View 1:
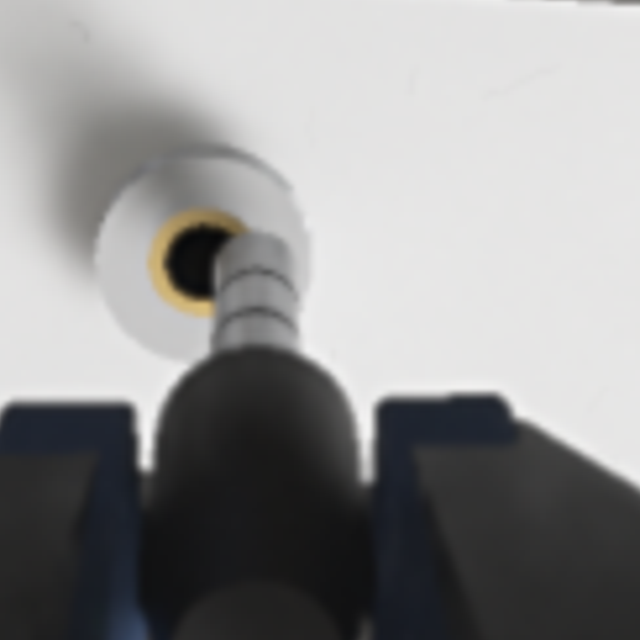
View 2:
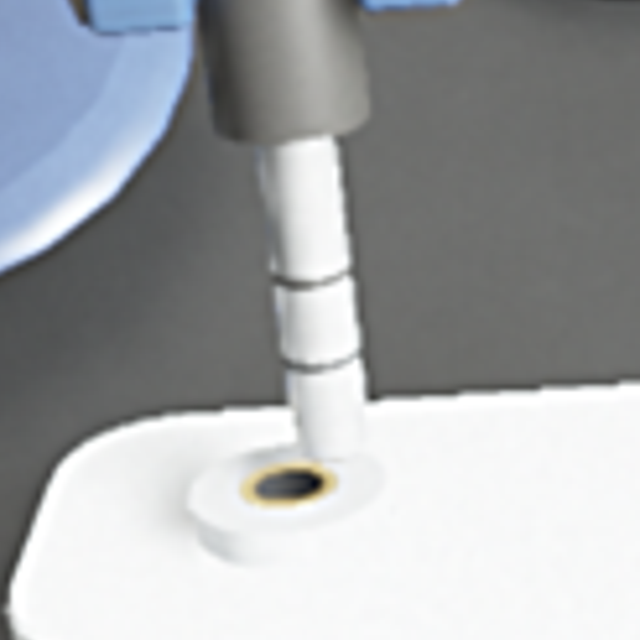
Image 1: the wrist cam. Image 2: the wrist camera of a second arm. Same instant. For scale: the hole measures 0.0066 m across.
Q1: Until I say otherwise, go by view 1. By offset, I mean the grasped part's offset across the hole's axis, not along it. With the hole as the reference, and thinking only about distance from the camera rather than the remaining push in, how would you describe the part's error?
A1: Closer to the camera than the target

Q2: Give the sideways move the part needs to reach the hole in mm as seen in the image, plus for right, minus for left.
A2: -4.1 mm

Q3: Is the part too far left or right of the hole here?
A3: right

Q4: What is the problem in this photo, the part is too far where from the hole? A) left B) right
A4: B
